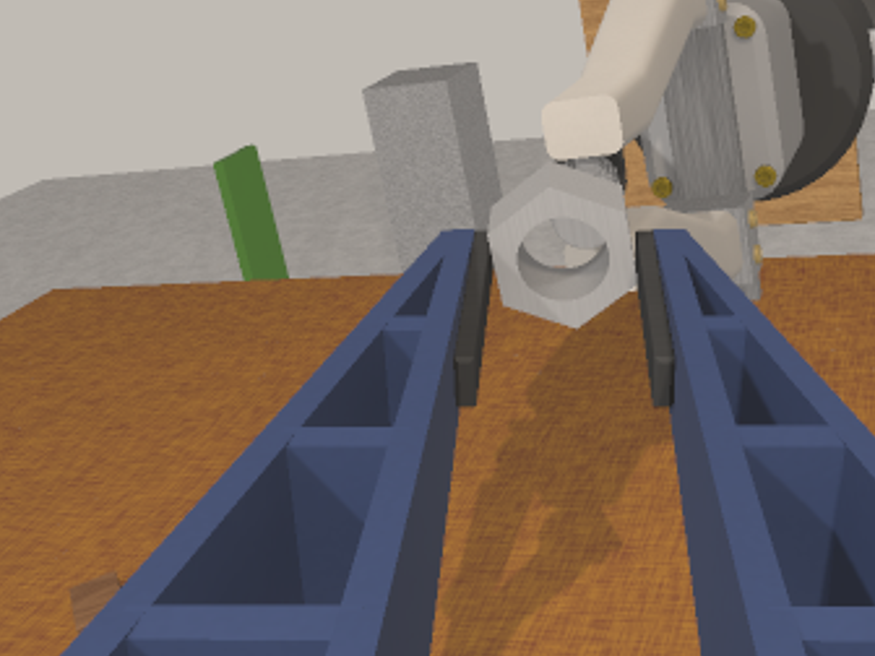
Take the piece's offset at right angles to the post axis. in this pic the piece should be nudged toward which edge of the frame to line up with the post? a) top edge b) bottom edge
b
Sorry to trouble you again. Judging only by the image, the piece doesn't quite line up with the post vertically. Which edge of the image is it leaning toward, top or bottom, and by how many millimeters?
Top, 1.5 mm
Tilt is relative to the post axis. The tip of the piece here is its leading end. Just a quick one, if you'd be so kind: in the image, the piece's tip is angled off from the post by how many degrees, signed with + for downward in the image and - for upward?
-13°
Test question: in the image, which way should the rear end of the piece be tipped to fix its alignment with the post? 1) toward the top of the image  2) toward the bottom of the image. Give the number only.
1
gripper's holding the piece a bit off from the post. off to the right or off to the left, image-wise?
to the left
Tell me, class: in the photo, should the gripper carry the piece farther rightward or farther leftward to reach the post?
It should carry it farther rightward.
